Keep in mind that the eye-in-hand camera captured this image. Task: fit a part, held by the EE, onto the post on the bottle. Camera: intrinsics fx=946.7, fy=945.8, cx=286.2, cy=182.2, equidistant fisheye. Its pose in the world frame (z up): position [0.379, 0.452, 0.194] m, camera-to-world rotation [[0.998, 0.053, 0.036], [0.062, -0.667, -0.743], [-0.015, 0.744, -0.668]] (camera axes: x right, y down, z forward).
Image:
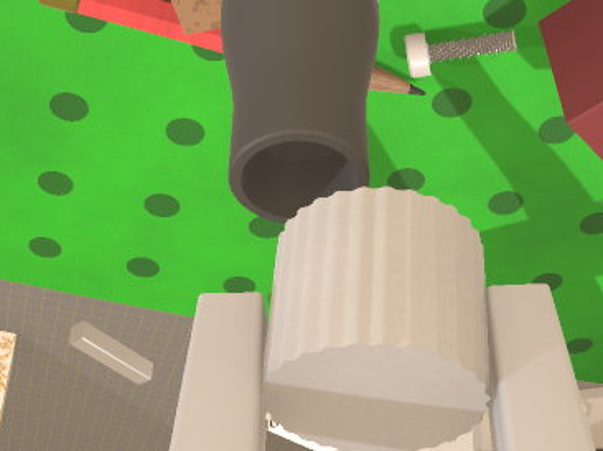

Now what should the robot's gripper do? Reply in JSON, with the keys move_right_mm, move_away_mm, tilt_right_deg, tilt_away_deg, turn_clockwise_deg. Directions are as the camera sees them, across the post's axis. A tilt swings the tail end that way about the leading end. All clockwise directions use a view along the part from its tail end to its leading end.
{"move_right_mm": -10.5, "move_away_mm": -3.8, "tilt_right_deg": 4, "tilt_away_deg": 0, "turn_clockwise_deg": 0}
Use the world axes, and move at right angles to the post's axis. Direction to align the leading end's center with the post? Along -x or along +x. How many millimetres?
11 mm -x
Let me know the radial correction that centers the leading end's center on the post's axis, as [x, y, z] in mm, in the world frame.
[-10.9, 2.5, 0.0]
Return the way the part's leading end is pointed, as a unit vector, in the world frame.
[0.07, 0.01, -1.00]
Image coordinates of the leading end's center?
(380, 255)
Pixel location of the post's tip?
(298, 181)
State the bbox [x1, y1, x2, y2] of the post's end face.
[228, 131, 369, 226]
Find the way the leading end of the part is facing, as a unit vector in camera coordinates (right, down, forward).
[0.09, -0.74, 0.66]
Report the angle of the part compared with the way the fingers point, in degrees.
4
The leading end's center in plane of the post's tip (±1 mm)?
No
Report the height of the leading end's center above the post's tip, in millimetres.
10
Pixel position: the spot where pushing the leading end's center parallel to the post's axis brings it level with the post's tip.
(376, 197)
